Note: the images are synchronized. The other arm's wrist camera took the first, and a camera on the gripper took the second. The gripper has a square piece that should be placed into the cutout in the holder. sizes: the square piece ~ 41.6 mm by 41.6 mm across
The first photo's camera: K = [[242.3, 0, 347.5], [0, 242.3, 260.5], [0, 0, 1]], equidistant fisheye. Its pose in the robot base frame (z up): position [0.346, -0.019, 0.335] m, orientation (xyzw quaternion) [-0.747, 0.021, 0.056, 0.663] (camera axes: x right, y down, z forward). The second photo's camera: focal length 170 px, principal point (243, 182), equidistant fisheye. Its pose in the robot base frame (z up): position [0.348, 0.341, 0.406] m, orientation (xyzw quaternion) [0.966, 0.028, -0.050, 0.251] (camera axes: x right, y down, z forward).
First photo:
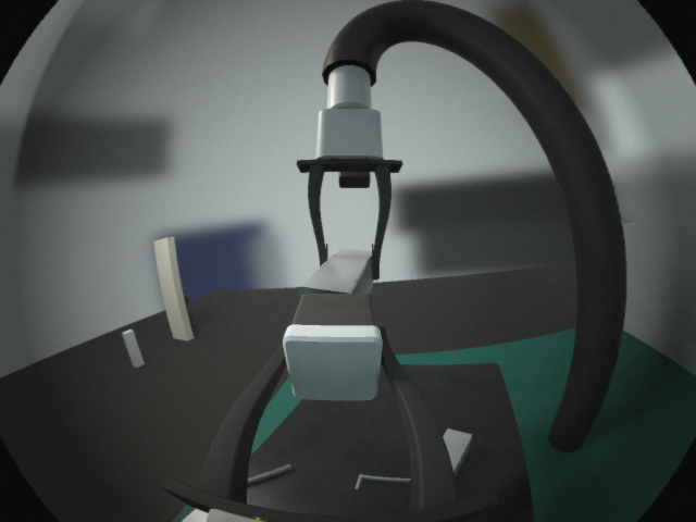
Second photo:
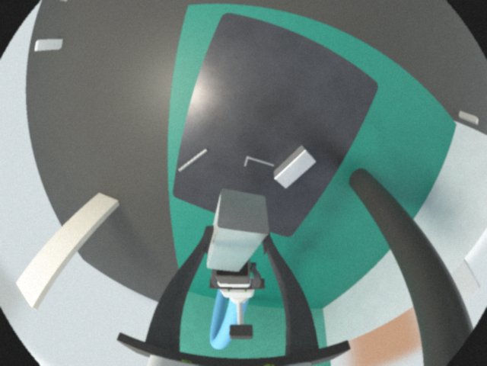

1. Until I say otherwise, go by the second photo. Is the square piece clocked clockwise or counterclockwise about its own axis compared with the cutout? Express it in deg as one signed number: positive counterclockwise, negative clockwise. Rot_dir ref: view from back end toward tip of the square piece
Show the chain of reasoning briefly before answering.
Across its tip, its midline runs from (208, 253) to (239, 257)
Matched to the cutout, that would run from (208, 253) to (239, 257)
So it's rolled about 0°
Answer: 0
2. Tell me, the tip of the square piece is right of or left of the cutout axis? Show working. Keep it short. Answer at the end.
Tip at (224, 255), cutout at (232, 261)
Gap along the axis ≈ 16.2 mm
Pushed straight in, it lands at (225, 259)
Its miss has a component of 6.6 px left
Scale that way ≈ 0.72 px/mm
Offset = 6.6 / 0.72 = 9.2 mm
Answer: Left
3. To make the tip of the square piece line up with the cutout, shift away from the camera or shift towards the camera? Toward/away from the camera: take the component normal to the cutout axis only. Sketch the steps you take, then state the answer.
The second photo: tip at (224, 255), cutout at (232, 261)
The first photo: tip at (324, 313), cutout at (336, 322)
Let g be the gap along the axis, d the offset away from the second photo's camera, and s the offset to the right in the second photo
s ≈ -9.2 mm
In the second photo it looks 10.0 mm out along the axis: 0.37 g + 0.93 d + 0.05 s = 10.0
In the first photo it looks 6.5 mm out along the axis: 0.56 g - 0.81 d - 0.14 s = 6.5
Solving: g = 16.2 mm, d = 4.8 mm
Answer: Towards
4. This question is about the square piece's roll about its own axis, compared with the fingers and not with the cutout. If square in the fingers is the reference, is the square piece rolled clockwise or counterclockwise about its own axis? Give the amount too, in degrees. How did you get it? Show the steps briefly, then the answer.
Across its tip, its midline runs from (208, 253) to (239, 257)
Square in the fingers, that would run from (208, 253) to (239, 257)
So it's rolled about 0°
Answer: 0 degrees
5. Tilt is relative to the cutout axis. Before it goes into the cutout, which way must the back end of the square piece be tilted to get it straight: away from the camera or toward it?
The back end must be tilted 5° away from the camera.
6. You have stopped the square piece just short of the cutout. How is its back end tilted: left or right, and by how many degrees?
Right, 15°
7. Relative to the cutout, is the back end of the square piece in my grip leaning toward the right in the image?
Yes
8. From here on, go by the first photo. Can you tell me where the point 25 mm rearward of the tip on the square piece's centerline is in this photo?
(334, 298)
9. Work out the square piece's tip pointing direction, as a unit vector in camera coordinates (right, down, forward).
[-0.27, 0.33, -0.90]
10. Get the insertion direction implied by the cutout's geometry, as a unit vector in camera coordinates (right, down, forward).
[0.00, 0.34, -0.94]
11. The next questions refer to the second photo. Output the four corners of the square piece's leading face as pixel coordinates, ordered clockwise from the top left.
(209, 239), (239, 243), (239, 271), (206, 267)
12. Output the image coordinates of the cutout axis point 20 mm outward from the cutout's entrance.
(231, 255)
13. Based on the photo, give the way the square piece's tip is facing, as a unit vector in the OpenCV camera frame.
[-0.26, 0.71, 0.65]
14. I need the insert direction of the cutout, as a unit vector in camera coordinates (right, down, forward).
[0.01, 0.74, 0.67]
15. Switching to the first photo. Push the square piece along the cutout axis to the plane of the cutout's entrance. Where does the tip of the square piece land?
(322, 325)
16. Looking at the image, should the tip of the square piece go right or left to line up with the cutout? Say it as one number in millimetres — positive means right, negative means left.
9.7
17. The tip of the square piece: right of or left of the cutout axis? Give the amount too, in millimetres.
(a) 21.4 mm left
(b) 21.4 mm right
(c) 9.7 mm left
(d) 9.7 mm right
c
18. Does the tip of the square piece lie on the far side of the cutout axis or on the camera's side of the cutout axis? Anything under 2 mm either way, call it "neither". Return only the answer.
Far side
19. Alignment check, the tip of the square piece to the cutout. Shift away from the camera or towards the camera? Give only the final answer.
Towards
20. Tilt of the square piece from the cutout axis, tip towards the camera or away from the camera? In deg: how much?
3 degrees away
